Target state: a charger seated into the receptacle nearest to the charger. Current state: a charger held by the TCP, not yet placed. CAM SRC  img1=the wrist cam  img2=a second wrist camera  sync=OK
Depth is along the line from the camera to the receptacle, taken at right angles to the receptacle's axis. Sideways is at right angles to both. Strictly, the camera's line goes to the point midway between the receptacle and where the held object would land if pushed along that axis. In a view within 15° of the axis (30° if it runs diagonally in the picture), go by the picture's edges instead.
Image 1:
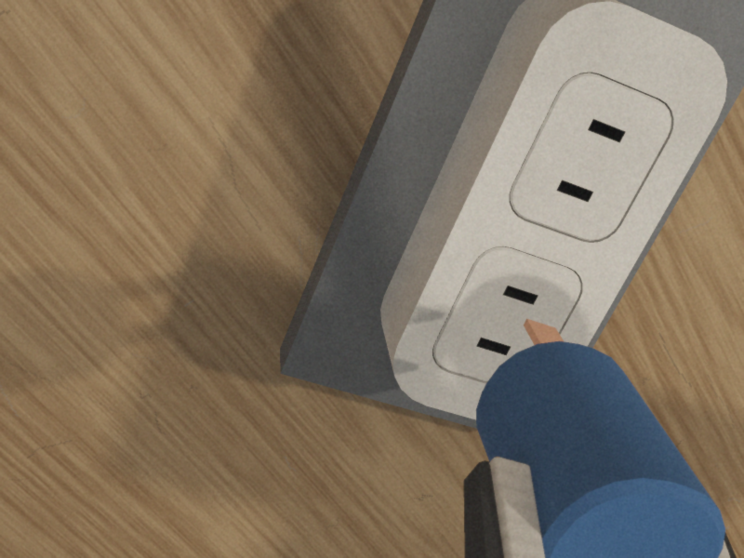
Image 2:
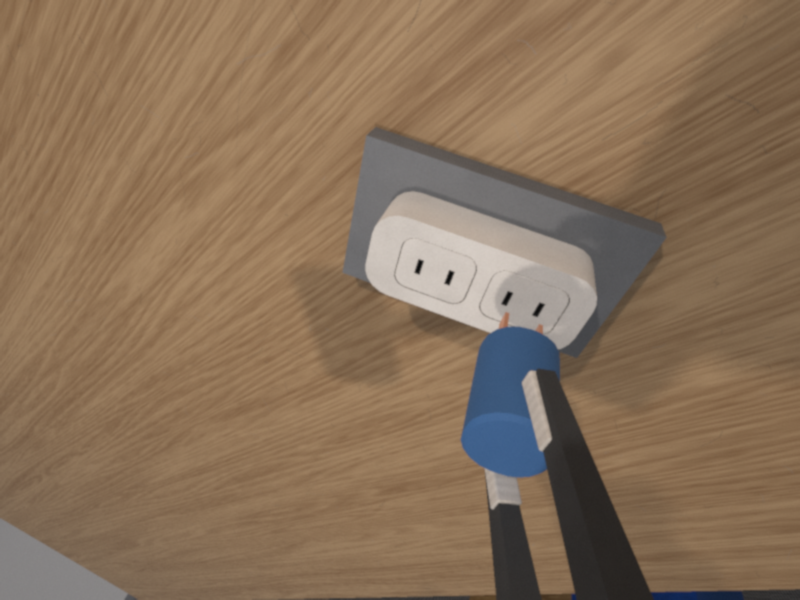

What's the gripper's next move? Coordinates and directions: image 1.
It's lined up and straight, so guide it straight in.
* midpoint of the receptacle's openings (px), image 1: (506, 321)
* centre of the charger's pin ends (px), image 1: (524, 352)
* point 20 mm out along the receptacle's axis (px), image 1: (533, 373)
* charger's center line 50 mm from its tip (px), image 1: (620, 537)
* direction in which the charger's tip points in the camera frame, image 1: [-0.12, -0.44, 0.89]
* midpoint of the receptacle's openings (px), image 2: (522, 304)
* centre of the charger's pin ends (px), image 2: (520, 323)
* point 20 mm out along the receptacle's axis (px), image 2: (519, 338)
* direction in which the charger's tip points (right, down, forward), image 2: [0.27, -0.59, 0.76]
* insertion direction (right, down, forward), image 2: [0.27, -0.59, 0.76]
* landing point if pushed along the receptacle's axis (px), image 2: (523, 303)
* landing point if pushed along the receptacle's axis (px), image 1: (508, 321)
